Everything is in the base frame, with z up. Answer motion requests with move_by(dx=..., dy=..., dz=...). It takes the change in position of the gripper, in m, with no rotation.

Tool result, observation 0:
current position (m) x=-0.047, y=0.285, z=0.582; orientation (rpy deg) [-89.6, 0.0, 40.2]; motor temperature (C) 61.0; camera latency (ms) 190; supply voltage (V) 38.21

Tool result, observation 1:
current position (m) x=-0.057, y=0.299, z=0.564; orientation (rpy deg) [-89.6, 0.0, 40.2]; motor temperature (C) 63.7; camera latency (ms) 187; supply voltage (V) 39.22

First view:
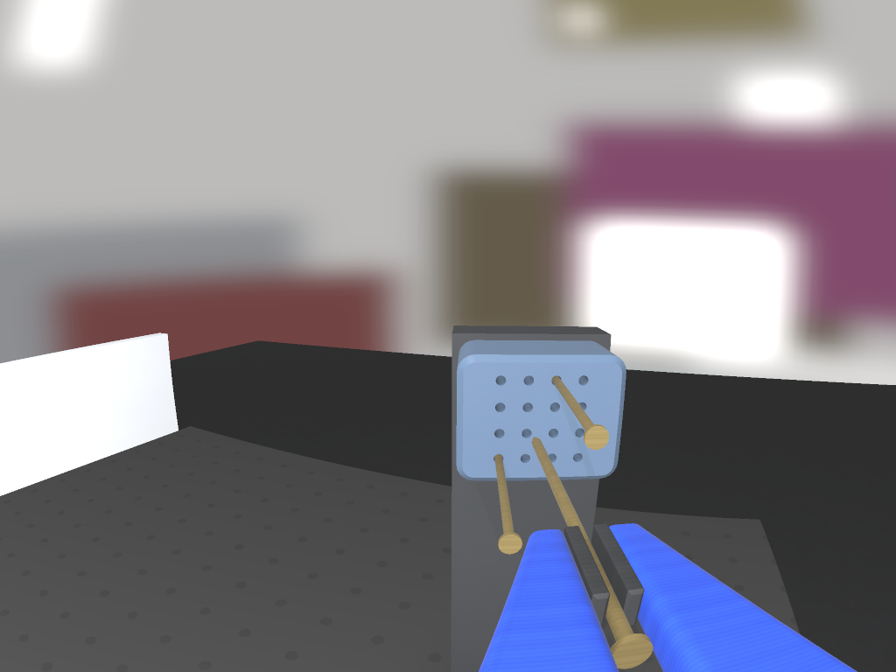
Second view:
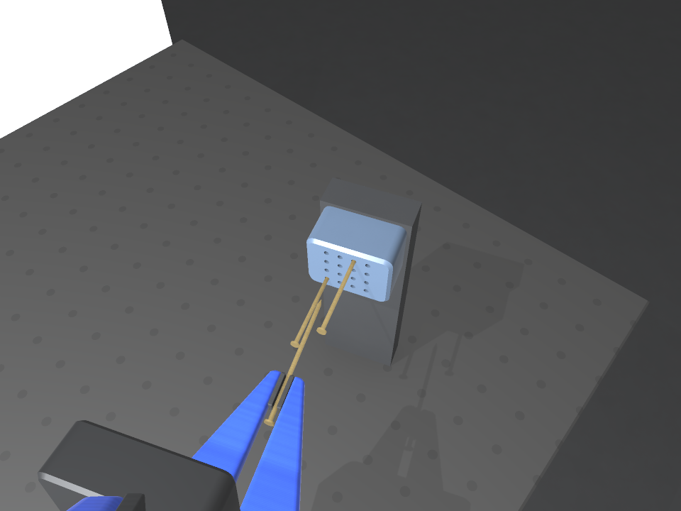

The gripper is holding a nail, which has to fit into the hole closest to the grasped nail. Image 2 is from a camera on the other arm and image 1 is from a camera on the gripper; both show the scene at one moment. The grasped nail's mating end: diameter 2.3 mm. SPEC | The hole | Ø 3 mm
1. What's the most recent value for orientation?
[-89.6, 0.0, 40.2]
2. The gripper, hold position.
move_by(dx=0.000, dy=0.000, dz=0.000)
